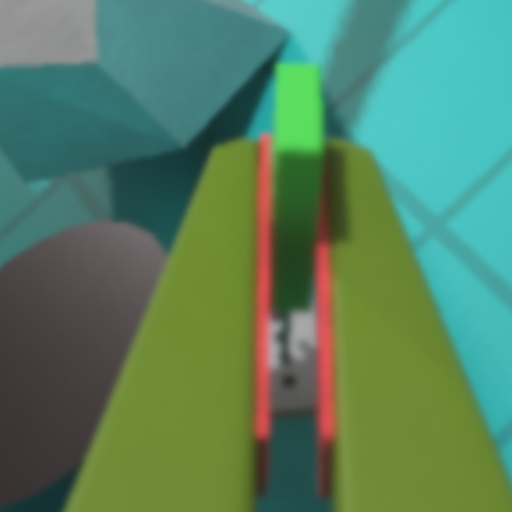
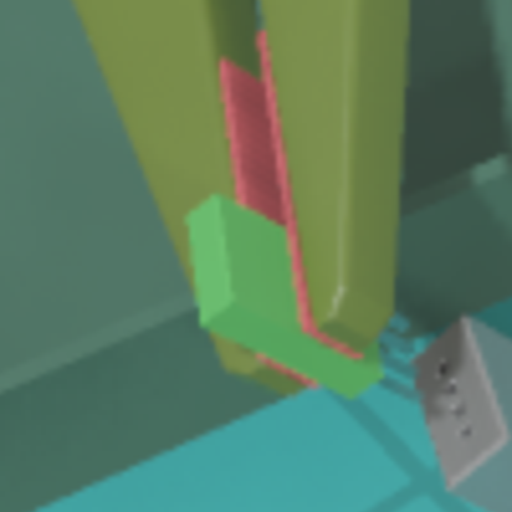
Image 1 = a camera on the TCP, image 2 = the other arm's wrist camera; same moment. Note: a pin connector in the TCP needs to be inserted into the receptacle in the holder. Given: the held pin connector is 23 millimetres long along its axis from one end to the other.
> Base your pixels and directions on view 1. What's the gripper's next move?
Twist the pin connector 8° anticlockwise, as seen from its rear end. Shift the pin connector 1.6 mm away from the viewer. Then push it straight in.
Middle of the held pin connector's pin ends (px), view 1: [284, 319]
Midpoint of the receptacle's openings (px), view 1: [284, 347]
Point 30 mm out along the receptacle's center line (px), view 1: [295, 69]
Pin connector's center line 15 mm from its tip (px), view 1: [294, 181]
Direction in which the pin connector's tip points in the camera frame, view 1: [-0.05, 0.87, 0.49]
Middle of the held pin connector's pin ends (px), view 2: [412, 361]
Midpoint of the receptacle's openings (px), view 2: [453, 399]
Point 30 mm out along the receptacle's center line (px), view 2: [191, 257]
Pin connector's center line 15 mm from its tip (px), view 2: [280, 294]
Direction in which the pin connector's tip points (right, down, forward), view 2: [0.58, 0.39, 0.72]
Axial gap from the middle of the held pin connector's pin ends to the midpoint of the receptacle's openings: 4.9 mm
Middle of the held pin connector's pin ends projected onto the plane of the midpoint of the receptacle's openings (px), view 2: [452, 383]
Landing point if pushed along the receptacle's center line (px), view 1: [282, 361]
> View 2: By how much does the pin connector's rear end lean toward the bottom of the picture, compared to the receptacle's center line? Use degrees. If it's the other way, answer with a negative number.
1
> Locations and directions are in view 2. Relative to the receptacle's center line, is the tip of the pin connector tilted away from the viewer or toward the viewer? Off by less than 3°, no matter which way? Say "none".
none
